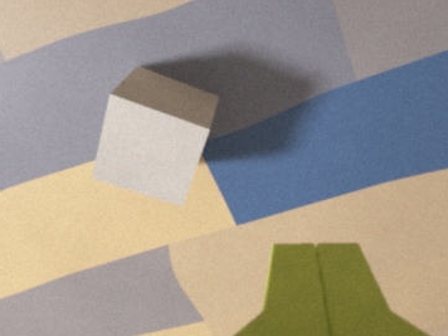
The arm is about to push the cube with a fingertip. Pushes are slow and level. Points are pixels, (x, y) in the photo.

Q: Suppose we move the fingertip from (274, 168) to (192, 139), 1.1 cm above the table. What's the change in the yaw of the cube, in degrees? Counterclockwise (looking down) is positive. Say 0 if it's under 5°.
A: 0
